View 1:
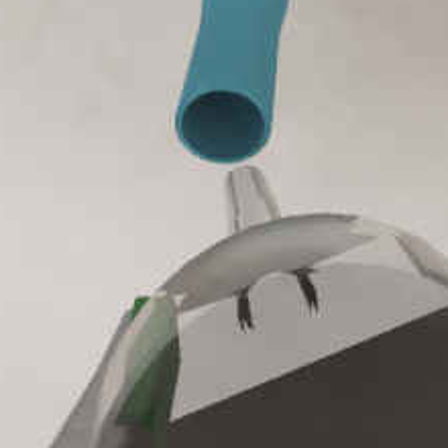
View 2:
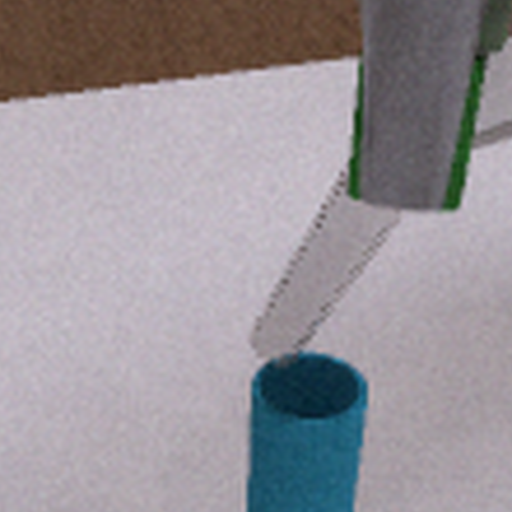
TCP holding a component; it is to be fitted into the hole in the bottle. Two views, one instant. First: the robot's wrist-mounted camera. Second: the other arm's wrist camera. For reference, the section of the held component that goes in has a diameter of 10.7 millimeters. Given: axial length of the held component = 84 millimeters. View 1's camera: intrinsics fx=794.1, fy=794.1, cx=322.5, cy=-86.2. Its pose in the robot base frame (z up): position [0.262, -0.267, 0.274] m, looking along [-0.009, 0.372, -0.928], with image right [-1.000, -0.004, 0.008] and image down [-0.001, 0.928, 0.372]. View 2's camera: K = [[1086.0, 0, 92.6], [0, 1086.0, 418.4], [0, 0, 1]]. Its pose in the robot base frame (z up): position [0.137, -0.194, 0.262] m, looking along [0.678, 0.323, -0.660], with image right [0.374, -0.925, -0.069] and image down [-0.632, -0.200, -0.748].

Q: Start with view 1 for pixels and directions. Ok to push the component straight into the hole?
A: No. Tilt the component's rear end 7° to the left and 24° away from the viewer, pivoting on its tip. Move the component 6.0 mm to the left and 4.4 mm toward the viewer. Then guide it straight in.
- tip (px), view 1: (245, 187)
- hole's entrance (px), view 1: (223, 125)
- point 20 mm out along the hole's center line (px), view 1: (210, 194)
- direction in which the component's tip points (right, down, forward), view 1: [-0.19, 0.01, 0.98]
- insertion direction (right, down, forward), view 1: [-0.01, -0.37, 0.93]
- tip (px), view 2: (274, 342)
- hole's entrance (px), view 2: (309, 386)
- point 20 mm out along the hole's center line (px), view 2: (317, 289)
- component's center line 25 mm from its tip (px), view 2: (338, 246)
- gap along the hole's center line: 12.1 mm
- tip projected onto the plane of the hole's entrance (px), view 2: (271, 399)
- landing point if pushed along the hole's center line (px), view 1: (249, 147)
